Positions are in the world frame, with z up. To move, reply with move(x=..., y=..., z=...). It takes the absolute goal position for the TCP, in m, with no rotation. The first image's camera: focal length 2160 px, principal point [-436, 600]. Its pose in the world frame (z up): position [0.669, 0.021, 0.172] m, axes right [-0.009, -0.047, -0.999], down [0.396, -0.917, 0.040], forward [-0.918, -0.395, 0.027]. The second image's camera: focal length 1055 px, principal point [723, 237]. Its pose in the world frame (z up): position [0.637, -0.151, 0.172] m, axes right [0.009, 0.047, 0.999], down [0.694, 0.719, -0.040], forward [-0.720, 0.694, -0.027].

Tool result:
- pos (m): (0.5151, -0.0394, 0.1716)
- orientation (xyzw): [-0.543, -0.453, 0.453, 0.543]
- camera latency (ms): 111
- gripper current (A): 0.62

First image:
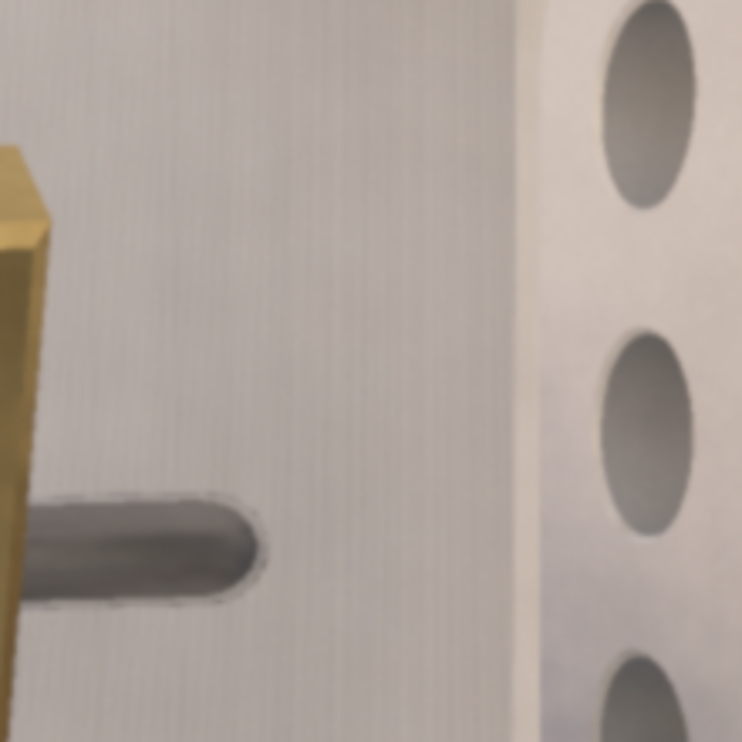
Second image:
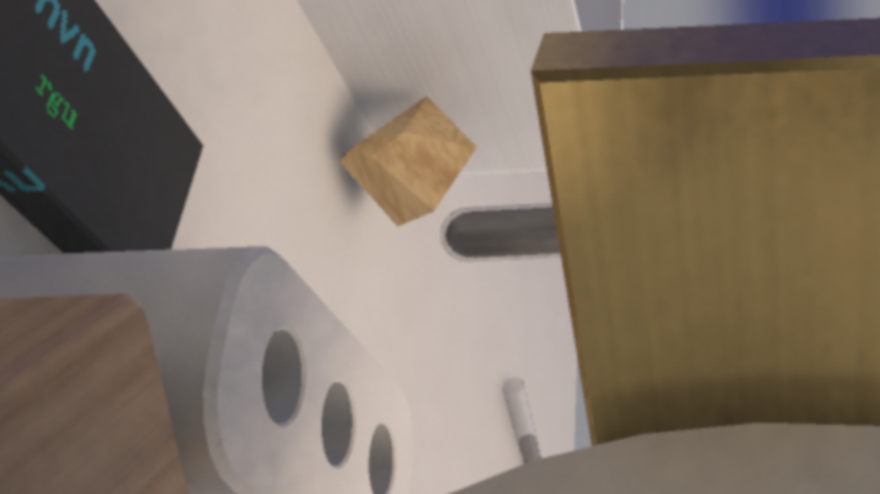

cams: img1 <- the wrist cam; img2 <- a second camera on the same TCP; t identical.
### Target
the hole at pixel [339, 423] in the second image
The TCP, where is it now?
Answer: (0.5151, -0.0394, 0.1716)
